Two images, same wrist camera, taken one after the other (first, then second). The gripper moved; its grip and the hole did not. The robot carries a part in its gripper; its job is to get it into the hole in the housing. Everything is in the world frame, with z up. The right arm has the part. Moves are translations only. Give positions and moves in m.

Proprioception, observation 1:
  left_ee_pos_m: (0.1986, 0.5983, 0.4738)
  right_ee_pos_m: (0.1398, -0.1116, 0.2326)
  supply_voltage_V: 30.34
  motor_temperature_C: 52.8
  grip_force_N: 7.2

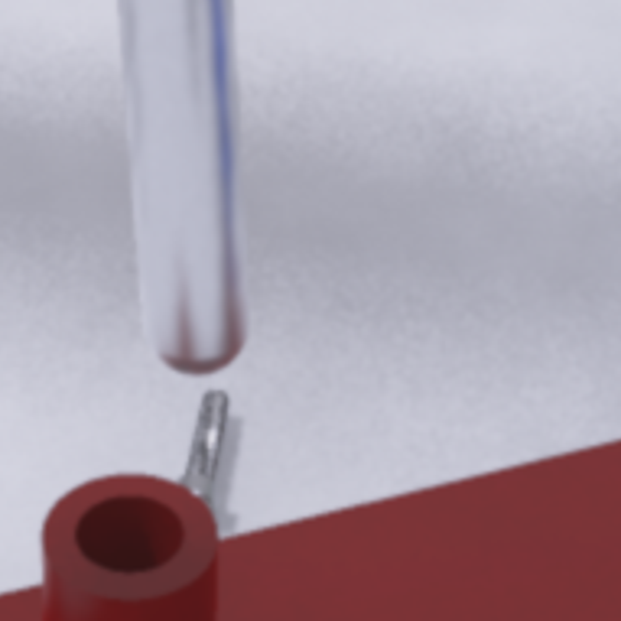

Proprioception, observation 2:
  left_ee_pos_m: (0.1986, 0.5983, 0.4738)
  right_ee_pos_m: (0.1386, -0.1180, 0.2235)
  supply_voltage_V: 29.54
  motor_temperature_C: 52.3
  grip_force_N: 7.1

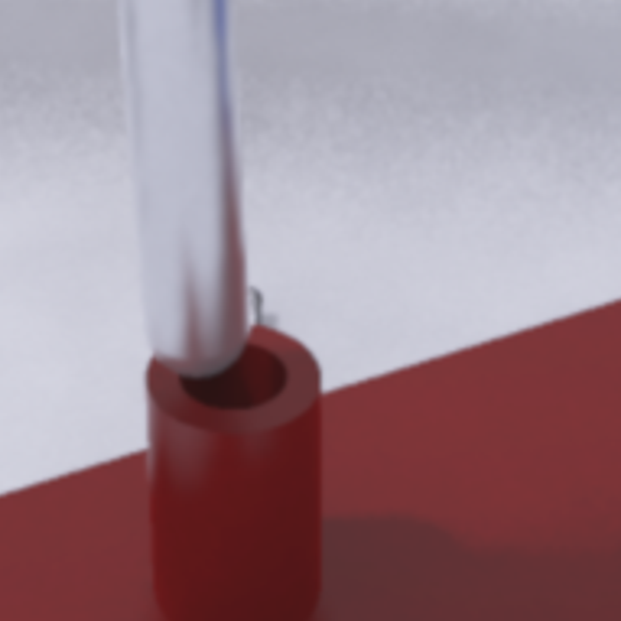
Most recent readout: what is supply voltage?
29.54 V
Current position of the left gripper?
(0.1986, 0.5983, 0.4738)
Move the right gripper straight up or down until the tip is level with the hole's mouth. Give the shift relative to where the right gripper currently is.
(0.0000, 0.0000, -0.0016)
